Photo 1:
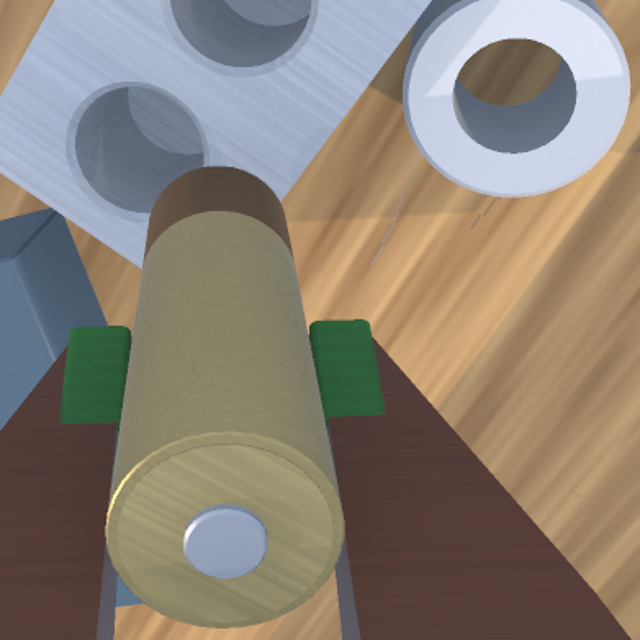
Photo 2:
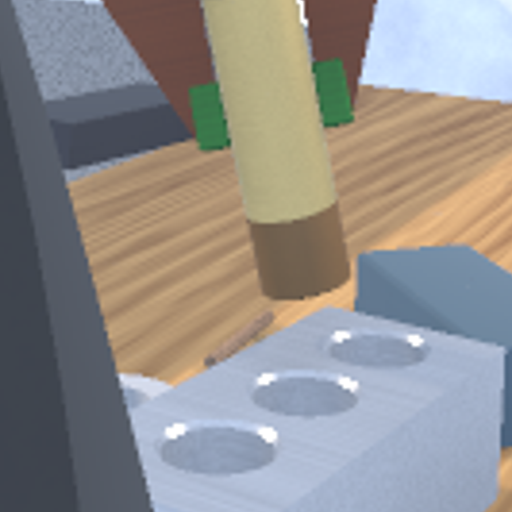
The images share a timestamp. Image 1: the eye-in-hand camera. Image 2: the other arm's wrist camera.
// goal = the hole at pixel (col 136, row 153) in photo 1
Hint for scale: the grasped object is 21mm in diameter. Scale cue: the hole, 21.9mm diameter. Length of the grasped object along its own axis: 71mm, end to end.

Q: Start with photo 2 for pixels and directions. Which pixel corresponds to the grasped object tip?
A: (306, 283)
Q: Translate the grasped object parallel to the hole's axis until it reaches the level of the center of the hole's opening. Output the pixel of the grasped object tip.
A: (304, 335)
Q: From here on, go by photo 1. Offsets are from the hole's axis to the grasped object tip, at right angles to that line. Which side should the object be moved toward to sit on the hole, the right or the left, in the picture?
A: left
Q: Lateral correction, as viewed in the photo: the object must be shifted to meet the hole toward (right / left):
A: Left
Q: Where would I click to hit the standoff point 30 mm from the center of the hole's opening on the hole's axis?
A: (73, 226)
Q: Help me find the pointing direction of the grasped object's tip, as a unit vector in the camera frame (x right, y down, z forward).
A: [-0.02, -0.34, 0.94]
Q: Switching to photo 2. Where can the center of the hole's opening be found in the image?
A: (377, 347)
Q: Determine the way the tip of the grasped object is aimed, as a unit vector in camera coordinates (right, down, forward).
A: [0.18, 0.97, 0.16]
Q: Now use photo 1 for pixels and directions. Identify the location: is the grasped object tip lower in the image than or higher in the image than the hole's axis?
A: lower
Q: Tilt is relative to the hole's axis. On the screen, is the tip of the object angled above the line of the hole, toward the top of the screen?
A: No
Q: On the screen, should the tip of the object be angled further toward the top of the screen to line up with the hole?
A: Yes
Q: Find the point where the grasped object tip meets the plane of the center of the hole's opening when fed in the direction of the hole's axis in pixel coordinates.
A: (234, 200)
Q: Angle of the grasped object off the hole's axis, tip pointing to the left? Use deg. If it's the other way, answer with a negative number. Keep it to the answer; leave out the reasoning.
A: 13
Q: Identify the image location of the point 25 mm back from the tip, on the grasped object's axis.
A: (219, 304)
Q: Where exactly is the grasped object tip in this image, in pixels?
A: (217, 230)
